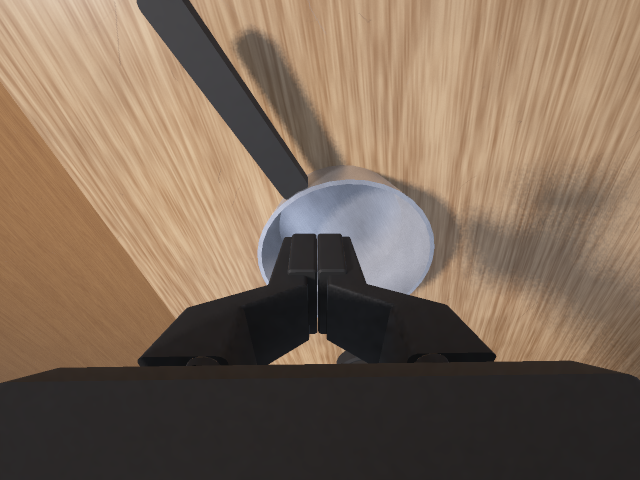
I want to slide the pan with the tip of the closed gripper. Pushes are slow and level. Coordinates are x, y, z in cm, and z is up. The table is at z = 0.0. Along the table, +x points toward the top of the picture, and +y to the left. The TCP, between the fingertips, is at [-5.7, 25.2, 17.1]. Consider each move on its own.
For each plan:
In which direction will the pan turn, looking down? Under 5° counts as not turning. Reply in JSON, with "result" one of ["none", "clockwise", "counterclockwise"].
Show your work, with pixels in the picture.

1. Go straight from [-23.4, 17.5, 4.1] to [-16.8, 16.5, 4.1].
Center of mass: [337, 232]
Path: [386, 312] to [405, 267]
Looking along the push, its line passes 7.0 cm right of the center of mass.
Pushing on the right turns it counterclockwise.
Answer: {"result": "counterclockwise"}

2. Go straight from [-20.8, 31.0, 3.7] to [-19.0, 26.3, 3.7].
Center of mass: [337, 232]
Path: [263, 294] to [306, 281]
Looking along the push, its line passes 3.6 cm right of the center of mass.
Pushing on the right turns it counterclockwise.
Answer: {"result": "counterclockwise"}
